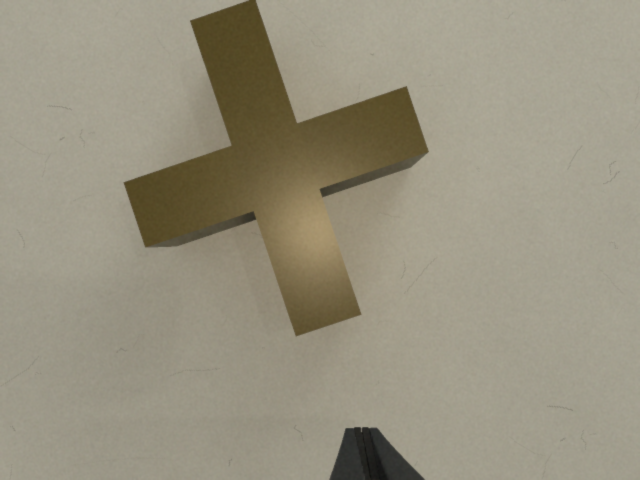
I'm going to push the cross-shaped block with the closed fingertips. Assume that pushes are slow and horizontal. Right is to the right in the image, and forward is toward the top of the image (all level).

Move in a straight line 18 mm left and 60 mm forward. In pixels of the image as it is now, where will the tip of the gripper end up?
(302, 239)

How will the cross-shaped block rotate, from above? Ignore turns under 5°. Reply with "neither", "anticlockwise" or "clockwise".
neither

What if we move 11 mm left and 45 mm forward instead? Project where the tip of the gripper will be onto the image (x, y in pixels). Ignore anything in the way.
(323, 291)
